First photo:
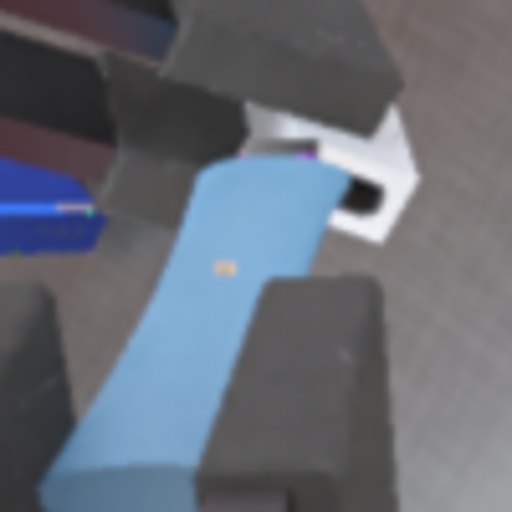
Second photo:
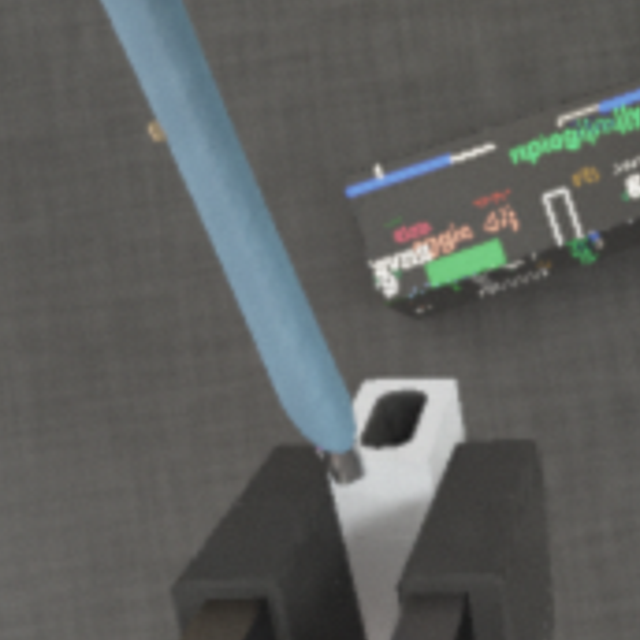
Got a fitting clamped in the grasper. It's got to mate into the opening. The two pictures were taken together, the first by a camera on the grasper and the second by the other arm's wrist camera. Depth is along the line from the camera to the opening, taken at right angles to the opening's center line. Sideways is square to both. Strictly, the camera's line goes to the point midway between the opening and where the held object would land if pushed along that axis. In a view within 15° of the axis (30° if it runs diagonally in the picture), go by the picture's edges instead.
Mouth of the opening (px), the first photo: x=340, y=190
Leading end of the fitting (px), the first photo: x=285, y=151
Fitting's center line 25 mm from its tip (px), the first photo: x=247, y=246
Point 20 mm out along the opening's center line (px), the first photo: x=365, y=290
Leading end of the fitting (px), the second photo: x=338, y=452
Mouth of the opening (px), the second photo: x=394, y=418
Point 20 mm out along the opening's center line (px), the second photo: x=358, y=226
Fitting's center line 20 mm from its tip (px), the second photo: x=266, y=286
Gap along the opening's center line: 1.7 mm
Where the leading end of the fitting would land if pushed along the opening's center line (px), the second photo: x=341, y=467
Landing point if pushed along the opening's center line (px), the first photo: x=283, y=143

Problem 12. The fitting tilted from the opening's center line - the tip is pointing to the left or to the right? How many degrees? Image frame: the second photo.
7 deg right

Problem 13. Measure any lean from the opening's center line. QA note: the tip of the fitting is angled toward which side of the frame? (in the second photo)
Right

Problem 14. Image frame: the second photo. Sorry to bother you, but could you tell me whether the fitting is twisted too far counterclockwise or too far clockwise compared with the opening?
Counterclockwise

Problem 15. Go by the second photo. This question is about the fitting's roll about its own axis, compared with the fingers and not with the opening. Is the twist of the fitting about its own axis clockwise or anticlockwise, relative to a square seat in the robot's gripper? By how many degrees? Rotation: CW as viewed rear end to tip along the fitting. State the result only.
0 deg

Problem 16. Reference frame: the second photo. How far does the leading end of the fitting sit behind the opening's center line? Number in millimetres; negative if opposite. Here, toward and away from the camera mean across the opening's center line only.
-7.0

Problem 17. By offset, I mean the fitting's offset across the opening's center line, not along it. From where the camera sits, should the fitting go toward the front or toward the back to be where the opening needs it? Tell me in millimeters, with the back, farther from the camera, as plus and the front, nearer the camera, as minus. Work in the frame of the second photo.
+7.0 mm

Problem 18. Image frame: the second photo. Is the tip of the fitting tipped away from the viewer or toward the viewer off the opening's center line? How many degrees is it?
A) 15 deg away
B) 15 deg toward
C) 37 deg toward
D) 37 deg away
A

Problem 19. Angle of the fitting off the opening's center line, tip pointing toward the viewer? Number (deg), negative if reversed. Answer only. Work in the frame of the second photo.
-15
